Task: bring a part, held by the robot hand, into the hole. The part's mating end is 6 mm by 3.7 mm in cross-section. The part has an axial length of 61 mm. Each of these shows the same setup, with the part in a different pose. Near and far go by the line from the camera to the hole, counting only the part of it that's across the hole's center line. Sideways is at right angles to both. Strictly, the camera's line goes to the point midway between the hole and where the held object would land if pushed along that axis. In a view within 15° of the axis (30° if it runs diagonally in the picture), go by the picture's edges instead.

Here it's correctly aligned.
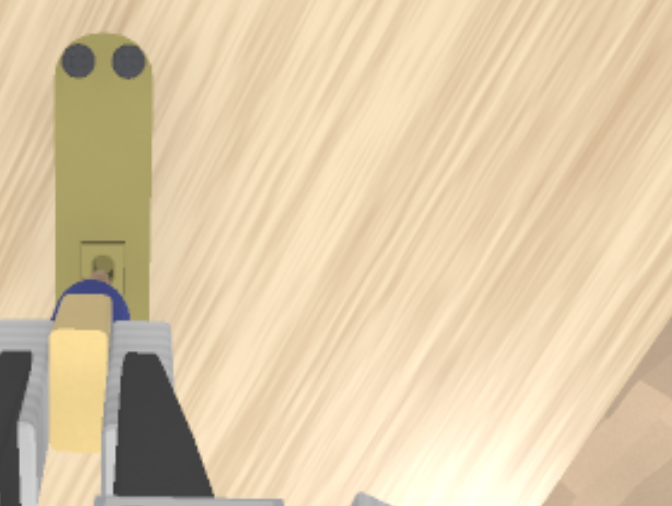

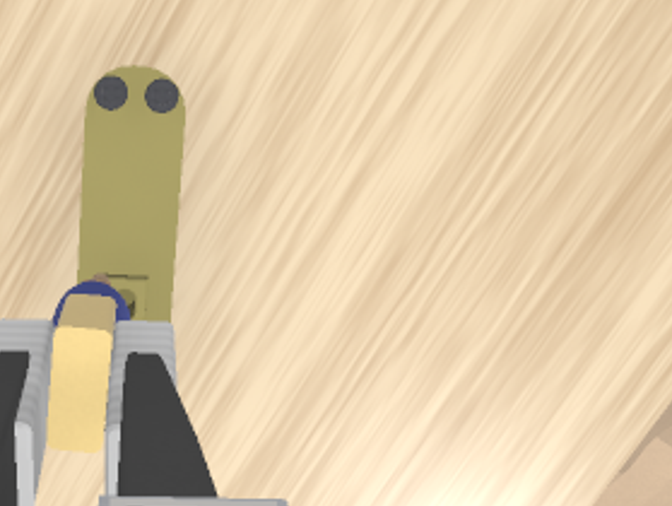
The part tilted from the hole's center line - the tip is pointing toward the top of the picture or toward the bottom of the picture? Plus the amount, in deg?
0°
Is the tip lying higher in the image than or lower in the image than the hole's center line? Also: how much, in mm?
5.4 mm higher
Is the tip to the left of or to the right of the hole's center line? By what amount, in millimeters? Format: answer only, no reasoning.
4.6 mm left
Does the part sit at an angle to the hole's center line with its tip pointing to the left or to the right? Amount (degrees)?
0°
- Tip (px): (99, 287)
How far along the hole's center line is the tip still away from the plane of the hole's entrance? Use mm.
Can't tell exactly when looking along the axis: roughly 0 to 19 mm. A side view would settle it.

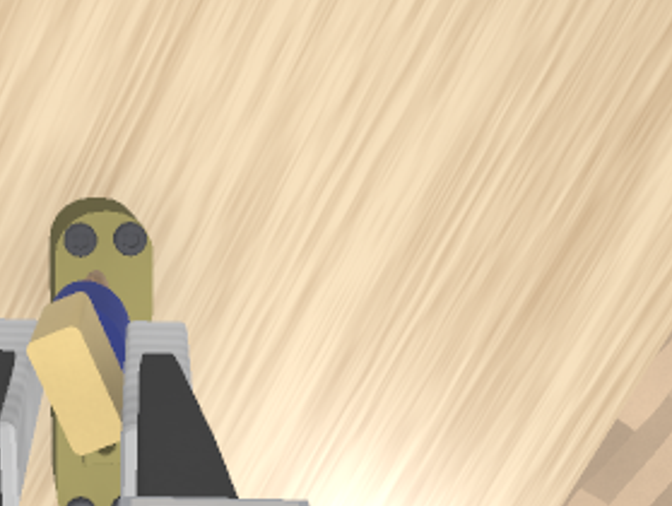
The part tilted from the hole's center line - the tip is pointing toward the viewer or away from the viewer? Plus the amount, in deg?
3° away
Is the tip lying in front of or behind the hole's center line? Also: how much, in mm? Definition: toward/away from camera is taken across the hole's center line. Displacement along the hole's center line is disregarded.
33.2 mm in front
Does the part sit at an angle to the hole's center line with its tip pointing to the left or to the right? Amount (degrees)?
9° right
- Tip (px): (98, 284)
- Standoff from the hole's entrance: 2.4 mm

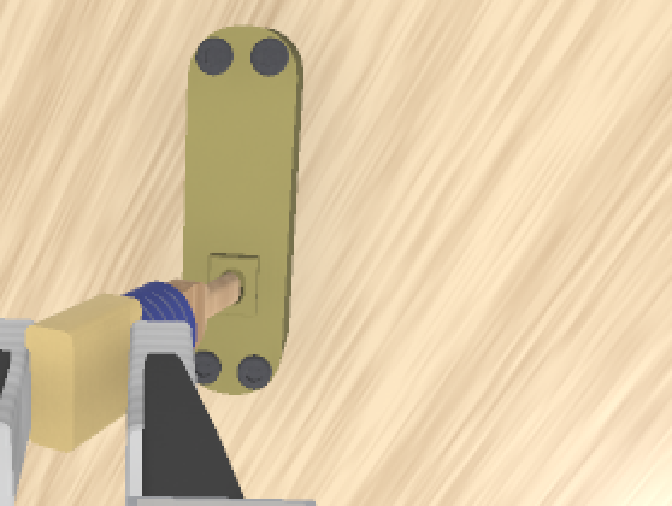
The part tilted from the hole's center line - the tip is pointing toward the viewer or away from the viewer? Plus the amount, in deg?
8° toward
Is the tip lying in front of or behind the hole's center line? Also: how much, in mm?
0.0 mm
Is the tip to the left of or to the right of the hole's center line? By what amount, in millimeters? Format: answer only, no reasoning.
0.0 mm
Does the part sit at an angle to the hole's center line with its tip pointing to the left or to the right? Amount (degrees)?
14° right
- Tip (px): (231, 287)
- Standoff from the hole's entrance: 0.6 mm

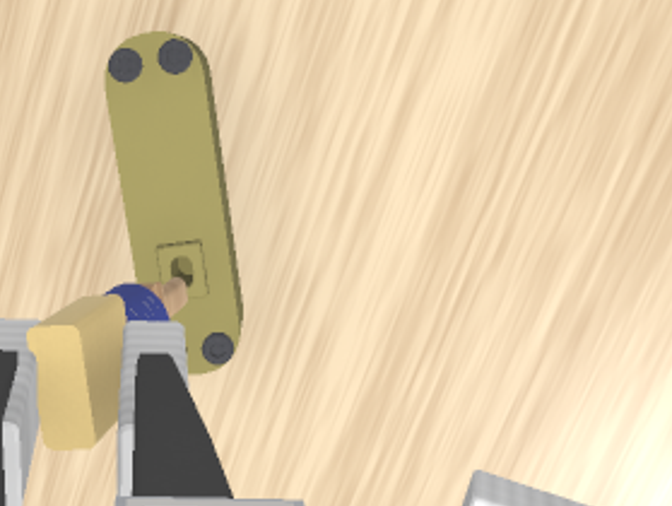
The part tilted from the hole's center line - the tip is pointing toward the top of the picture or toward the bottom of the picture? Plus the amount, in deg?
1° down
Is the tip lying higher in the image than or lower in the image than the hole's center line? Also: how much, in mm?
1.7 mm lower
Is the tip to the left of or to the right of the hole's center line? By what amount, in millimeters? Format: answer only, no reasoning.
0.4 mm right
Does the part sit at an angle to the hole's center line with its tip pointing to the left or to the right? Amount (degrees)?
9° right
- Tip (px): (178, 291)
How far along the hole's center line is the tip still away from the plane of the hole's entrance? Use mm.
Can't tell exactly when looking along the axis: roughly 2 to 22 mm. A side view would settle it.

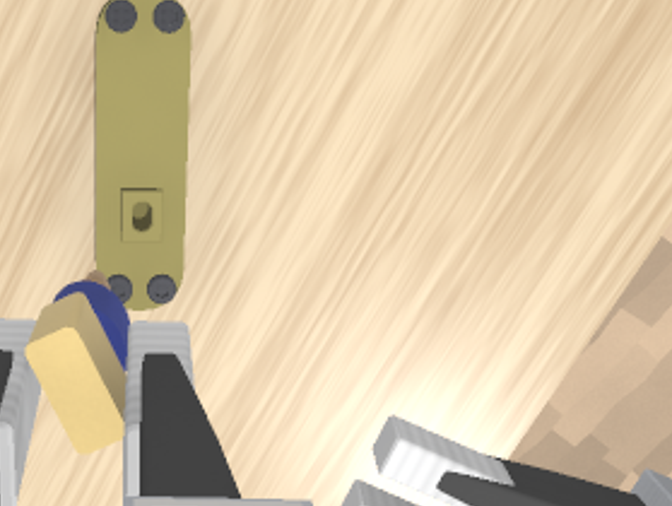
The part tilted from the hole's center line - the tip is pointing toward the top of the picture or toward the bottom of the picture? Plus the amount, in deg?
4° down
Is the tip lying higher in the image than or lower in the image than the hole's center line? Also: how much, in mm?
7.4 mm lower
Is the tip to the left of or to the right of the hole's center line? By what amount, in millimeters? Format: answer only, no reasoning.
10.1 mm left
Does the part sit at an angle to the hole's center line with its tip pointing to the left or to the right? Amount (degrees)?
4° right
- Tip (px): (98, 284)
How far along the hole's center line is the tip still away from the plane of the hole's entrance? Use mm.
Can't tell exactly when looking along the axis: roughly 17 to 39 mm. A side view would settle it.

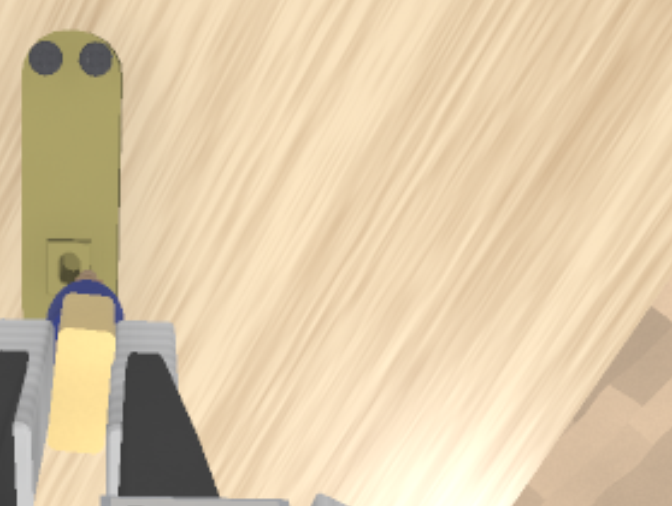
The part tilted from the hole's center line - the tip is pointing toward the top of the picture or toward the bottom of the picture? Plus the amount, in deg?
0°
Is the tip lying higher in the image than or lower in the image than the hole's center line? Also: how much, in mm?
0.6 mm lower
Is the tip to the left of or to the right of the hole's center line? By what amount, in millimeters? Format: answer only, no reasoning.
4.6 mm right
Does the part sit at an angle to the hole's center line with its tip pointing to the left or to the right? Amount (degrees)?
3° left
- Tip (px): (87, 284)
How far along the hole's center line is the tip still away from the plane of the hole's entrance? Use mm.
Can't tell exactly when looking along the axis: roughly 3 to 23 mm. A side view would settle it.

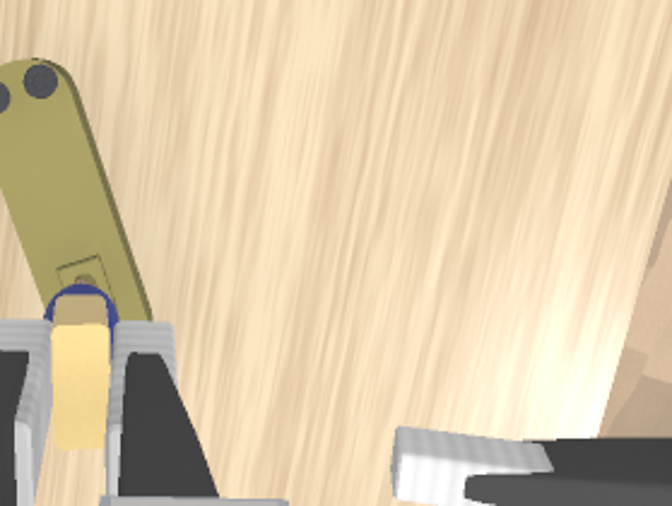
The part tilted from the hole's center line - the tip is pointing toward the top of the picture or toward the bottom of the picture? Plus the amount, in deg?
2° down
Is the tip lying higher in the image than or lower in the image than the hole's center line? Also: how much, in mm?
1.3 mm higher
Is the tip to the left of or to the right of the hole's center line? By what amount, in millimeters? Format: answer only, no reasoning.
0.4 mm left
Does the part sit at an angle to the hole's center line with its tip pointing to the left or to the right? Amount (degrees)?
4° left
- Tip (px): (81, 293)
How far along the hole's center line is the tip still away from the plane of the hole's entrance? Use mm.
Can't tell exactly when looking along the axis: roughly 0 to 21 mm. A side view would settle it.
